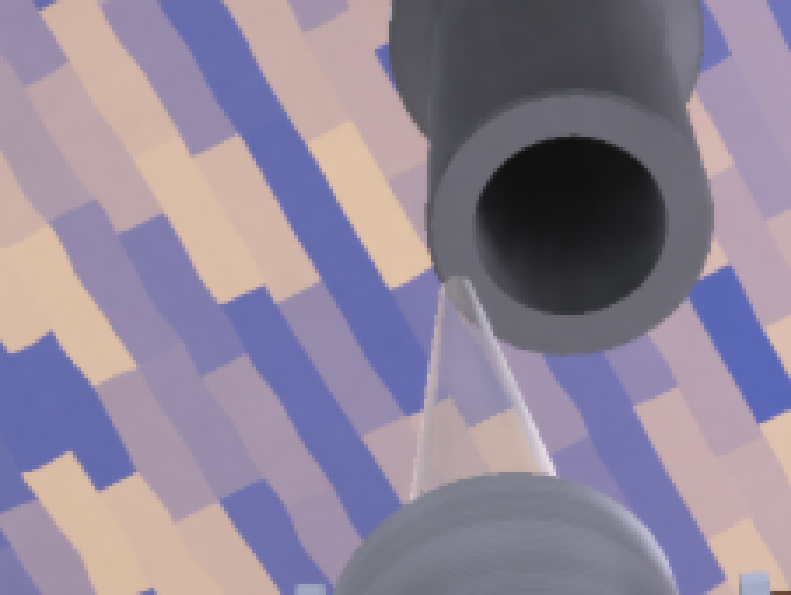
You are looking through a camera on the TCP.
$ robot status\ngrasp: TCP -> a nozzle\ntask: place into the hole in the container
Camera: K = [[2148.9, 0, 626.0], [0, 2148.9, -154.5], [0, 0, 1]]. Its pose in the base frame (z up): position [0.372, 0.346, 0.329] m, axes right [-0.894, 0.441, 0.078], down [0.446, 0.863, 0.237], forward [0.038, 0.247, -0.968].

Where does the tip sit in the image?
(456, 291)

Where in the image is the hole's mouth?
(570, 226)

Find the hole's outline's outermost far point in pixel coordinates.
(576, 315)

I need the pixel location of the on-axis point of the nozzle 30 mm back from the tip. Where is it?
(490, 540)

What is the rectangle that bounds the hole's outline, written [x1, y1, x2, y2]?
[474, 135, 666, 314]

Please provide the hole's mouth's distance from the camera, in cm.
15.9 cm

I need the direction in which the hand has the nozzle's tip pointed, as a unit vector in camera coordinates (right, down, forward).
[-0.14, -0.24, 0.96]

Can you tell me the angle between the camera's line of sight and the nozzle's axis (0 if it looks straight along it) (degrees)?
25.6°

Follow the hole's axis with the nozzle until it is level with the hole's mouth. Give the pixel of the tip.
(456, 208)

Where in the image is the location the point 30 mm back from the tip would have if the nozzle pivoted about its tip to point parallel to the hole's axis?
(457, 541)

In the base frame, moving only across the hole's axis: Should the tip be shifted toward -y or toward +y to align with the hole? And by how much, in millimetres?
+y, 5.1 mm

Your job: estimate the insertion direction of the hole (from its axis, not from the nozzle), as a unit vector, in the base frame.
[0.00, 0.00, -1.00]

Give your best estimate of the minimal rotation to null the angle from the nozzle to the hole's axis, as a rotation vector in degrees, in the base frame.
[2, 3, 0]

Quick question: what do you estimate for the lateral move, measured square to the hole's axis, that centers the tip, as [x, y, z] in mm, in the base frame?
[-6.7, 5.1, 0.0]

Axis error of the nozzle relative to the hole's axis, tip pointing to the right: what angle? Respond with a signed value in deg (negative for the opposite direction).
-3.4

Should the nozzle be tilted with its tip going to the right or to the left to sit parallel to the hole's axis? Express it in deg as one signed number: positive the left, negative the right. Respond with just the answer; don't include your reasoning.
-3.4

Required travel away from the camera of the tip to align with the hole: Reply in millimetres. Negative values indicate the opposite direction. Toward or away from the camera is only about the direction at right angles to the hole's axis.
+2.1

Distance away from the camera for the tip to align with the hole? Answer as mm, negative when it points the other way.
+2.1

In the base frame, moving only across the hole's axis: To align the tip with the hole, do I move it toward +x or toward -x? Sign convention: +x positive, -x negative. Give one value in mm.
-6.7

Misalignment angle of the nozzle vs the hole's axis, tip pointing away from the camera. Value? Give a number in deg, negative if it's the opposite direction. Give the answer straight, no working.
-0.3

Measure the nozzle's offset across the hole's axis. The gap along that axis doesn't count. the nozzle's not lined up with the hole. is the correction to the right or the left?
to the right

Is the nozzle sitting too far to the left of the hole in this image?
Yes

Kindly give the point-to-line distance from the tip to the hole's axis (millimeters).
8.4 mm
